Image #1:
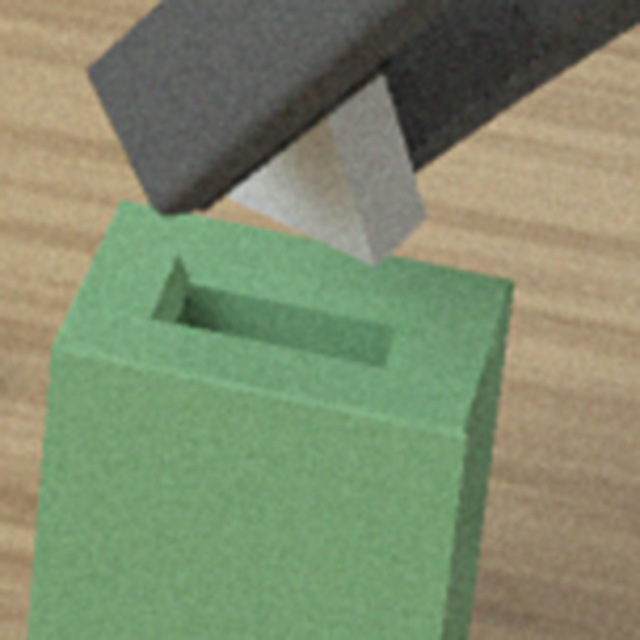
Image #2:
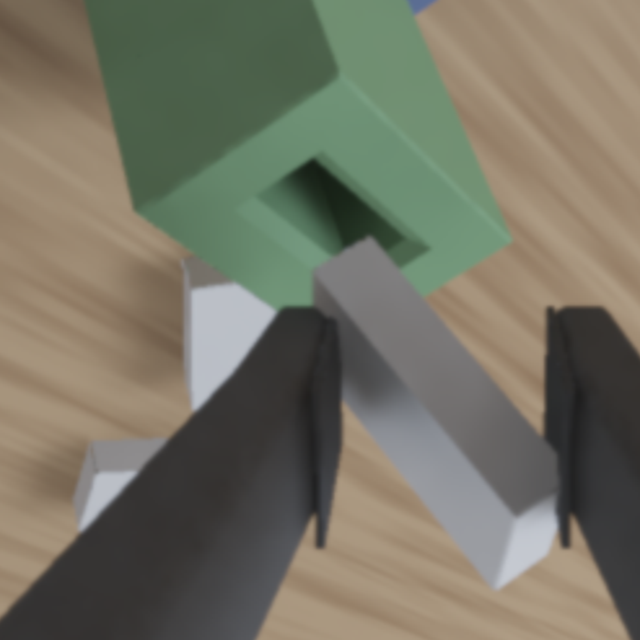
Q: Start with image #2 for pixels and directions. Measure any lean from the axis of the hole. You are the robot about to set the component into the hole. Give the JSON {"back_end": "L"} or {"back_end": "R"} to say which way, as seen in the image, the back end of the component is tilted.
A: {"back_end": "R"}

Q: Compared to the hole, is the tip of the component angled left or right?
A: Left.

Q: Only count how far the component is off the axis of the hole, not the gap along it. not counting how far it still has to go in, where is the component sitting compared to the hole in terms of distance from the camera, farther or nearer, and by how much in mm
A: nearer, 2 mm

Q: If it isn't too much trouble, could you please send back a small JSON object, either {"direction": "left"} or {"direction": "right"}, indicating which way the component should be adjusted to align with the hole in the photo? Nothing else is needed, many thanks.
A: {"direction": "right"}

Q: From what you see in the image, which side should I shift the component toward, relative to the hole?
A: The right

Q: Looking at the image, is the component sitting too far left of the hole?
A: Yes

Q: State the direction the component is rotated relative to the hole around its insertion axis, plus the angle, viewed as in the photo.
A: clockwise, 32°

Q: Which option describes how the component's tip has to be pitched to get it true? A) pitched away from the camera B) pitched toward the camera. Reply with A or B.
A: A
